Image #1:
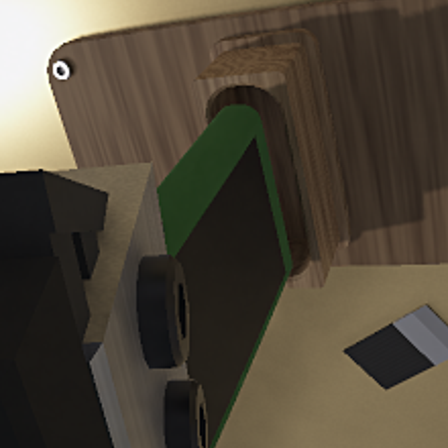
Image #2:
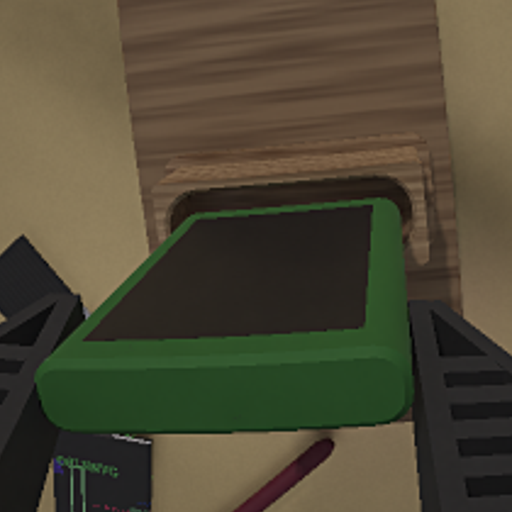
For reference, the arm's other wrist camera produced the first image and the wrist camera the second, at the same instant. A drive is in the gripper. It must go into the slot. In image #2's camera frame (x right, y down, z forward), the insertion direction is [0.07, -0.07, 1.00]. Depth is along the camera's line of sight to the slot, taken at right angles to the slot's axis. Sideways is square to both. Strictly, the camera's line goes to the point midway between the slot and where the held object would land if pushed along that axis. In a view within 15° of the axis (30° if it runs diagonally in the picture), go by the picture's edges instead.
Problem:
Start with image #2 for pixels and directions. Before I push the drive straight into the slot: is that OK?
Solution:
Yes. It's lined up and straight, so slide it straight in.

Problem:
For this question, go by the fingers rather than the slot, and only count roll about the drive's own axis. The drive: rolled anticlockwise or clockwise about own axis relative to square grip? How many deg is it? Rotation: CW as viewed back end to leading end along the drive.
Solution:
Anticlockwise, 6°

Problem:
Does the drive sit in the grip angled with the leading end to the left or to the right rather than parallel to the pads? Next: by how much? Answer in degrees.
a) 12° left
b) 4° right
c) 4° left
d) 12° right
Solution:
b
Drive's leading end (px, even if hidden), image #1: (257, 193)
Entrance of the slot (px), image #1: (261, 190)
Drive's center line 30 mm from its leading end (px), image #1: (197, 300)
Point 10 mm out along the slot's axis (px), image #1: (245, 219)
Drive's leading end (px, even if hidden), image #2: (290, 229)
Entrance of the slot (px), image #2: (288, 225)
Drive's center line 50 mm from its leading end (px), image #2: (233, 355)
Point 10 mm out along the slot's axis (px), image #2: (281, 242)
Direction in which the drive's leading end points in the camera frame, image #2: [0.07, -0.07, 1.00]
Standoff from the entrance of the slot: 2.2 mm
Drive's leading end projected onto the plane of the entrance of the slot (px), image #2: (292, 225)
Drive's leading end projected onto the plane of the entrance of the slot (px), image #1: (261, 187)
